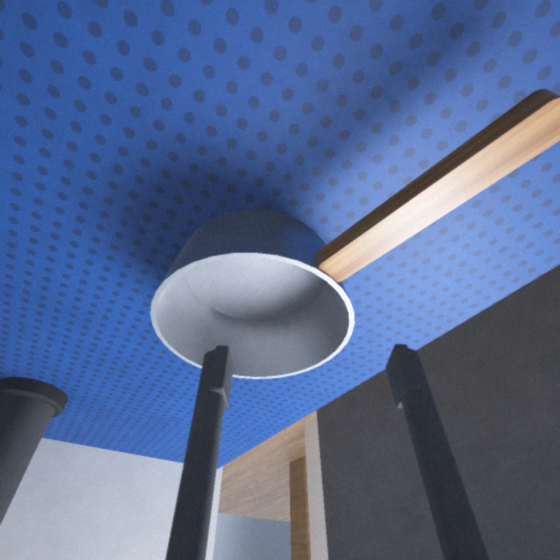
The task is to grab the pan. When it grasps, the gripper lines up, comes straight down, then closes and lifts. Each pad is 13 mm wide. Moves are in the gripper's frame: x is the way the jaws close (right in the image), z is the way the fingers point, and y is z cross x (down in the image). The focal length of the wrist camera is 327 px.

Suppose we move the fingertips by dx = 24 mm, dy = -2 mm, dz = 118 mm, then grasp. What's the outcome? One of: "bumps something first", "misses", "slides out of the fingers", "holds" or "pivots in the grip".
bumps something first
